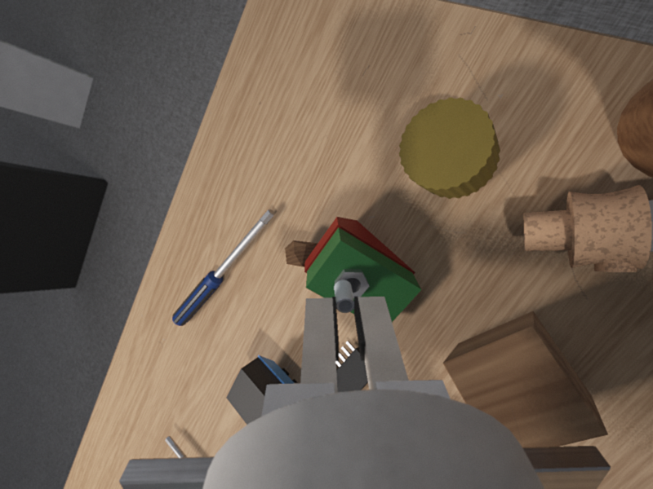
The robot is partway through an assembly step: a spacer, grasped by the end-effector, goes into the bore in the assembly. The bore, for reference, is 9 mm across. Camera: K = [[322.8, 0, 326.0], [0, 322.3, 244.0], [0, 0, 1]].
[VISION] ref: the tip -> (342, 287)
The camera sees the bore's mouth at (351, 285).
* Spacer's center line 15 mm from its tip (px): (345, 305)
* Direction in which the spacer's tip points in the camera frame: [-0.03, -0.44, 0.90]
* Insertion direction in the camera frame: [-0.02, -0.40, 0.91]
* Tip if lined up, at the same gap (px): (352, 287)
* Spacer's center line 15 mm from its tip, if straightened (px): (344, 304)
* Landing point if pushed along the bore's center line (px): (342, 285)
